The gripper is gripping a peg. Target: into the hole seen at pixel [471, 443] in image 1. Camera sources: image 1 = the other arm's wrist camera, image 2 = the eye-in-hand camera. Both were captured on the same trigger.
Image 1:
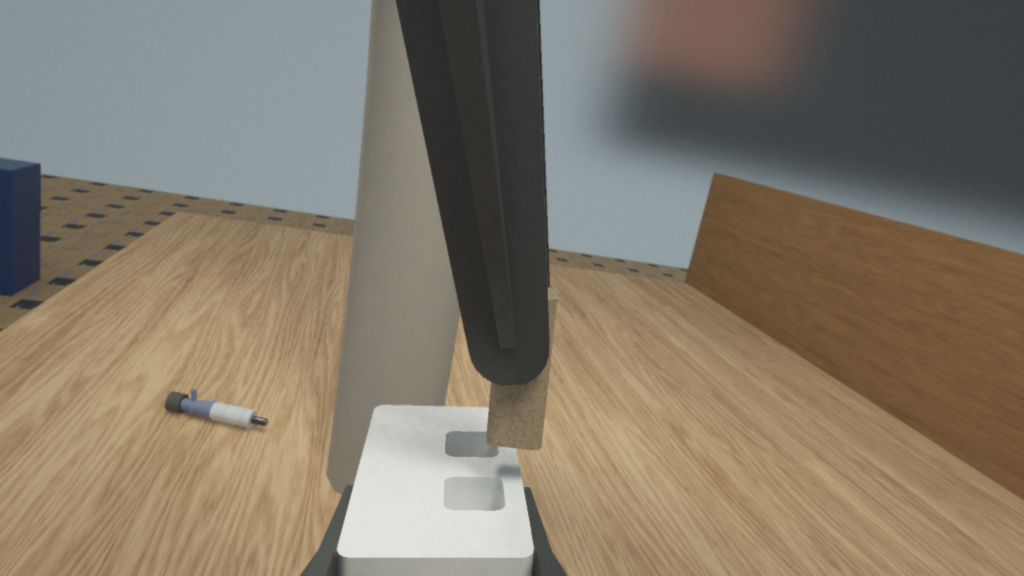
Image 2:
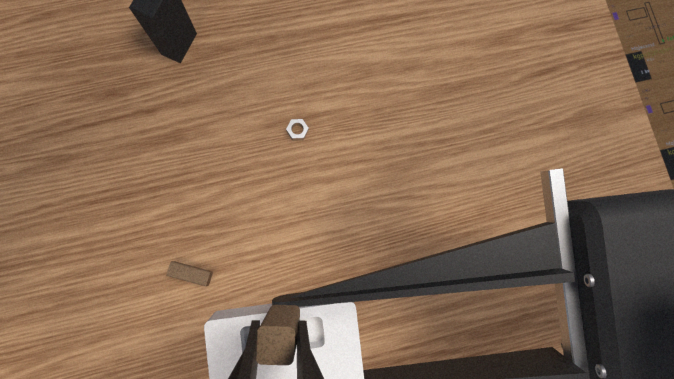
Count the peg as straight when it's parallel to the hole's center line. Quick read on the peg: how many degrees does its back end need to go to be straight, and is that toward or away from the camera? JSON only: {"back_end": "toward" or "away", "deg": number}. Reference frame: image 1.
{"back_end": "toward", "deg": 2.4}
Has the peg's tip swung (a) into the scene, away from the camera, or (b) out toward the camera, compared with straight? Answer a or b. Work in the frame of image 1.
b
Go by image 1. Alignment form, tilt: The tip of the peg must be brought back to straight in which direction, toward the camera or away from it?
The tip must be brought back 2.4° away from the camera.
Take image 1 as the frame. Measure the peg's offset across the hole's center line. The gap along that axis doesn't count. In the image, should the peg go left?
Yes
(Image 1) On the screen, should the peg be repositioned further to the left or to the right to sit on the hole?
It should be repositioned further to the left.
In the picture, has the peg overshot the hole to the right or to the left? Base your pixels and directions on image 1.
It has overshot to the right.
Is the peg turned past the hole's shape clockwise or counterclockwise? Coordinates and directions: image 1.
clockwise
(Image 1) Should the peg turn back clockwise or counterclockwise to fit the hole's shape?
counterclockwise
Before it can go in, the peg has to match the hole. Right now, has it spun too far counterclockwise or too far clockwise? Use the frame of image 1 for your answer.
clockwise
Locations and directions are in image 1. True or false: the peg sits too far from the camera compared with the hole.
False
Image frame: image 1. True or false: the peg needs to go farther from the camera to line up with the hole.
True
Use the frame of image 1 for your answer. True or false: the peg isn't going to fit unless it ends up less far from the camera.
False
